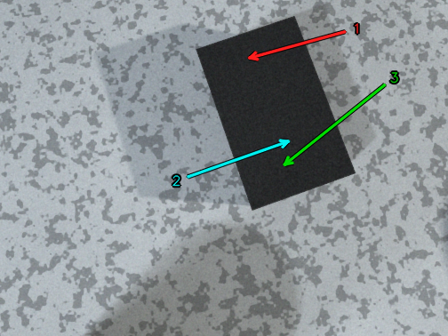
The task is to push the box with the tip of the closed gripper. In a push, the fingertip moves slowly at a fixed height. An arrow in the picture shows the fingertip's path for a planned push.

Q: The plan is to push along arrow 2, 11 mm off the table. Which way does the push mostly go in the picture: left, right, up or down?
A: right

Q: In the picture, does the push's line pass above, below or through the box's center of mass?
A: Below it

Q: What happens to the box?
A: It slides, and turns counterclockwise by about 35° (seen from above).
